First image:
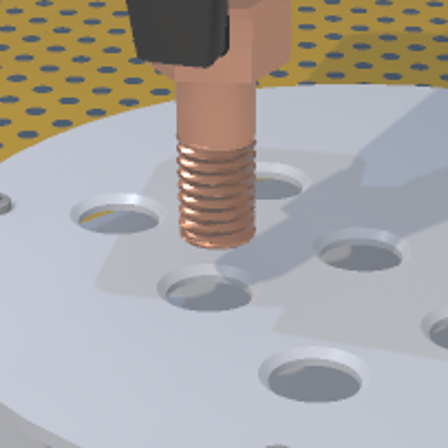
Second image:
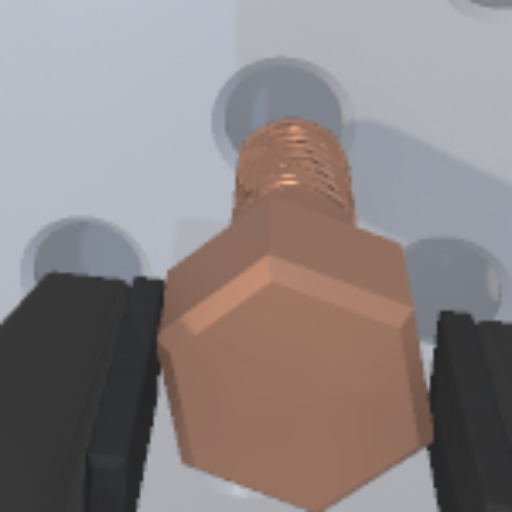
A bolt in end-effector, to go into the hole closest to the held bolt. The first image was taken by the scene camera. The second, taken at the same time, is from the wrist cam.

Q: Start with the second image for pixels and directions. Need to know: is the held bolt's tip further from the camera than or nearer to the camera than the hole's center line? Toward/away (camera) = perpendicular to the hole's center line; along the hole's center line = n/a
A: Further
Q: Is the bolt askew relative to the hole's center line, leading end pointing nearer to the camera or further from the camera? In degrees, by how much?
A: 0°
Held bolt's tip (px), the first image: (217, 234)
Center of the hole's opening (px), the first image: (209, 287)
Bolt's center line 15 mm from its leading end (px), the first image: (216, 140)
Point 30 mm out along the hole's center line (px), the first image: (206, 99)
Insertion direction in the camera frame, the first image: [-0.03, 0.82, 0.57]
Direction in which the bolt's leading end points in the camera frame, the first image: [-0.03, 0.82, 0.57]
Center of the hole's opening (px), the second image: (283, 124)
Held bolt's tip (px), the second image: (293, 167)
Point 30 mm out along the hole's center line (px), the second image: (280, 266)
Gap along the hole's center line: 9 mm
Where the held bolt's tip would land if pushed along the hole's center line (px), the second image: (293, 134)
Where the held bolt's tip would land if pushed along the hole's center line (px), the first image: (217, 284)
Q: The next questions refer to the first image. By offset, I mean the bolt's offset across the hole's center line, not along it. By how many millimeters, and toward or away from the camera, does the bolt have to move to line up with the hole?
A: 1 mm toward the camera.
